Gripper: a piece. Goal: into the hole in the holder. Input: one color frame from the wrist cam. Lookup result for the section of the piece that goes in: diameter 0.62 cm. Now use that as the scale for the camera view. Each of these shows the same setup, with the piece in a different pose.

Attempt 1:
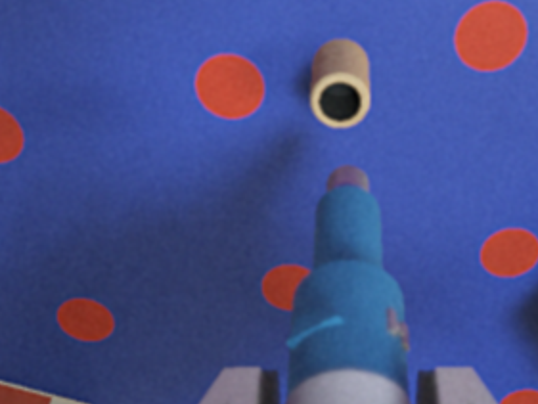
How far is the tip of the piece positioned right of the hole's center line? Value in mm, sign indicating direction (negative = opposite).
1
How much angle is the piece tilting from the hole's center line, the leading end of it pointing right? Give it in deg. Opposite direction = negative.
0
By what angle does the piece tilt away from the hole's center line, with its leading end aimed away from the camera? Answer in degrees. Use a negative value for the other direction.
0
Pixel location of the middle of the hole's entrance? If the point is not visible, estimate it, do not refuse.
x=340, y=102

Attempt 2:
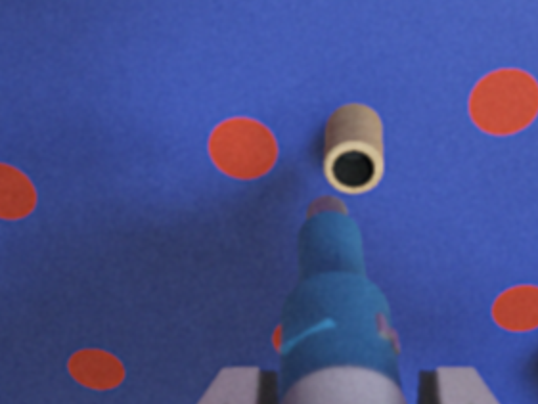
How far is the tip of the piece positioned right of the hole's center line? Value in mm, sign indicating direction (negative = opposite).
-4
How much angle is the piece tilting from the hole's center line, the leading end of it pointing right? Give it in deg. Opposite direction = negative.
-3
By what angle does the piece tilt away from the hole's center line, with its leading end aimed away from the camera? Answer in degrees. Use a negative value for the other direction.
6
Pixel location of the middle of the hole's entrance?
x=353, y=169

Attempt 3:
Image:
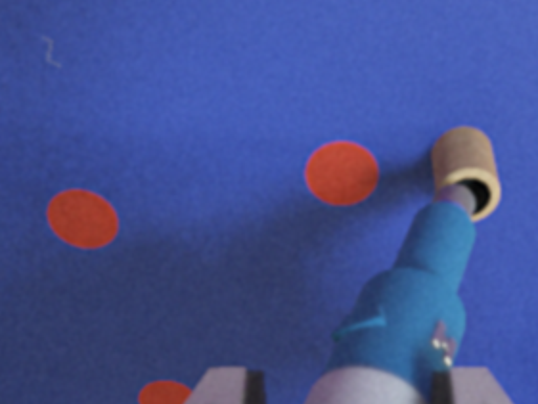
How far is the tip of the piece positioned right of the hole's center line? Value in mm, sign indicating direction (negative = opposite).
-2
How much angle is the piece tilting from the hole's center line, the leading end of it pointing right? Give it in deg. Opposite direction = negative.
15
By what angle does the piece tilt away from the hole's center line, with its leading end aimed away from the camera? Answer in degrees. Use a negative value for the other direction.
6
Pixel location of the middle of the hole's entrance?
x=468, y=197

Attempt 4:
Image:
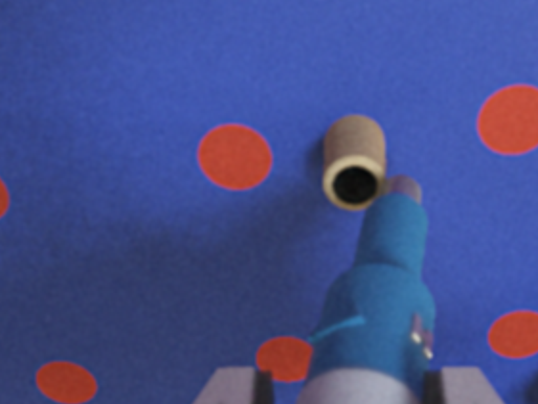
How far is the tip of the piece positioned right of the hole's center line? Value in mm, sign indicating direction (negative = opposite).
7
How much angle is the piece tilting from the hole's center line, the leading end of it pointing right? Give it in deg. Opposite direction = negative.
8
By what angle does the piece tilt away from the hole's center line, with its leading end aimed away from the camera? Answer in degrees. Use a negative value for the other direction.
2
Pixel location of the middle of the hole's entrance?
x=355, y=185
